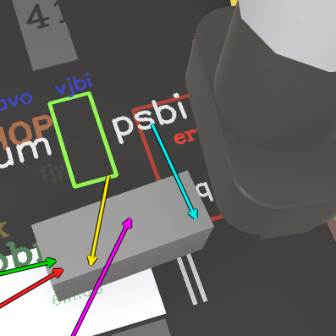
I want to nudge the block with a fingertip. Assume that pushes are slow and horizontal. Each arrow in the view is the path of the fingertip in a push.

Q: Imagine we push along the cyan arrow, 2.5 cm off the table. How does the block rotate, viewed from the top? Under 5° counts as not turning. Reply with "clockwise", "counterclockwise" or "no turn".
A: clockwise
